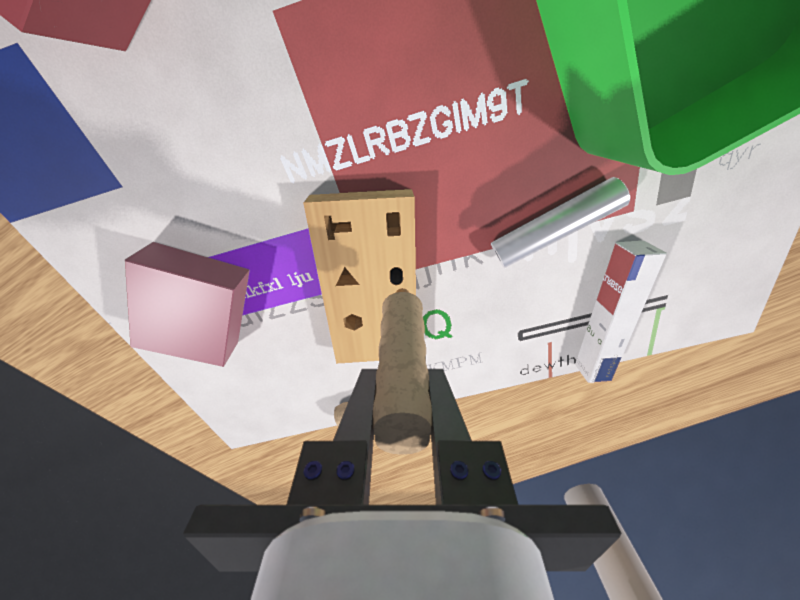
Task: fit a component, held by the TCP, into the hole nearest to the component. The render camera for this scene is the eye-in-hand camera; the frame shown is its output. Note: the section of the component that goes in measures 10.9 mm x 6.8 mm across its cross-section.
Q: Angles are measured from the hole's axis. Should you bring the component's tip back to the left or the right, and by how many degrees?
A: The left, 3°
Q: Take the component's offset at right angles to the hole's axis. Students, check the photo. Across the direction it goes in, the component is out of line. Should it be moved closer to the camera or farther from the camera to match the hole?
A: Farther
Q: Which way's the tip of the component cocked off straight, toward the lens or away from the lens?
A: Toward
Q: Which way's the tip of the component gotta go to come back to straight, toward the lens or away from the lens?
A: Away
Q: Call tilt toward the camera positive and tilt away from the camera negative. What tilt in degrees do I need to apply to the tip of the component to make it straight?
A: -2°
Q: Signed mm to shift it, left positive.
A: 2.1 mm
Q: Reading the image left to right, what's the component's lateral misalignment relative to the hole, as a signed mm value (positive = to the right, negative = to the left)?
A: +2.1 mm
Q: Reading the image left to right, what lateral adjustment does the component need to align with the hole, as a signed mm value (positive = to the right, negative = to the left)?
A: -2.1 mm
